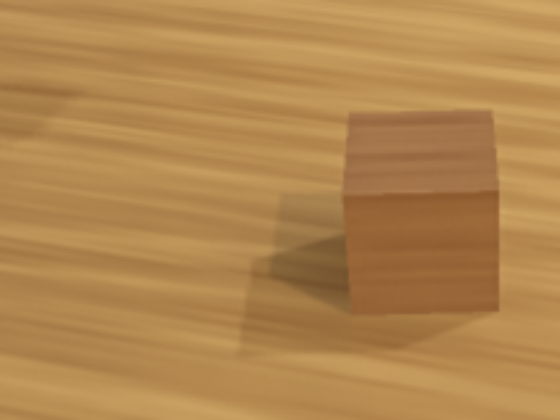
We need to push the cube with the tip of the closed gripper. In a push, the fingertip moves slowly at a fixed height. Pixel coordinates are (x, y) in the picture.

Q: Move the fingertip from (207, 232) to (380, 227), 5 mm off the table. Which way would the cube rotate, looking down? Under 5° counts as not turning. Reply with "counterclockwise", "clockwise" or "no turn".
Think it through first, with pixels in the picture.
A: In the picture, it goes mostly right.
The center of mass is at (423, 211). Projected to the push's height, it's at (424, 247).
The push's line passes above the center of mass.
Pushing right, above the center of mass, turns it clockwise.
Answer: clockwise
